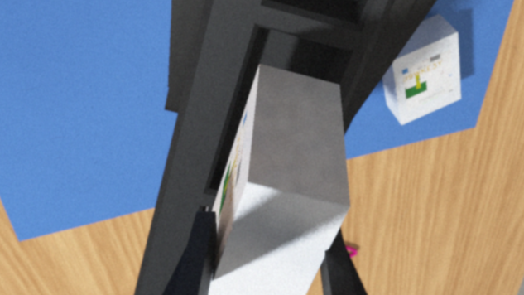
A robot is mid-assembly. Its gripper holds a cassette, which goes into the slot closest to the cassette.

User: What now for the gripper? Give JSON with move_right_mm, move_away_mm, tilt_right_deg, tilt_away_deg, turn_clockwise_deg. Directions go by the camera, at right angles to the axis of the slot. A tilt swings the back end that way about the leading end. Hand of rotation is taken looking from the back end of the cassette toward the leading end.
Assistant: {"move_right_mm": 0.3, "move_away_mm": -1.0, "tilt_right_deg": 0, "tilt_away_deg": 0, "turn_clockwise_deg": 0}

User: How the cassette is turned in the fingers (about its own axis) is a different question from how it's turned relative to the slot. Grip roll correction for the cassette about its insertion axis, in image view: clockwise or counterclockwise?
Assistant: counterclockwise

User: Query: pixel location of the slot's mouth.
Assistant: [271, 128]

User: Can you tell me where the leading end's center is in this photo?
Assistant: [268, 156]

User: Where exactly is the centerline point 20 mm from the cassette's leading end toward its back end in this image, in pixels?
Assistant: [265, 214]

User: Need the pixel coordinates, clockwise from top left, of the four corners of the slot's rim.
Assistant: [258, 29], [347, 52], [282, 208], [208, 191]

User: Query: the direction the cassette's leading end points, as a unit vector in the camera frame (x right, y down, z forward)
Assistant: [0.03, -0.58, 0.81]

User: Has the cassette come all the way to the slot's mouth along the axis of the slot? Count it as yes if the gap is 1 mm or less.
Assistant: no

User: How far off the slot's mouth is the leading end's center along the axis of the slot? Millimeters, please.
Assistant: 10.6 mm

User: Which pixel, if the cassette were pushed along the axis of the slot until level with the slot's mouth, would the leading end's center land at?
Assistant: [270, 131]

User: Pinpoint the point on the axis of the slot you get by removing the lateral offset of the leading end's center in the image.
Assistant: [270, 153]

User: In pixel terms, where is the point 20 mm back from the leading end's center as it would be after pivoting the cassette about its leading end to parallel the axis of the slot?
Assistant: [265, 214]

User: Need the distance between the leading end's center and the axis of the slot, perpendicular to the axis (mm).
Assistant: 1.1
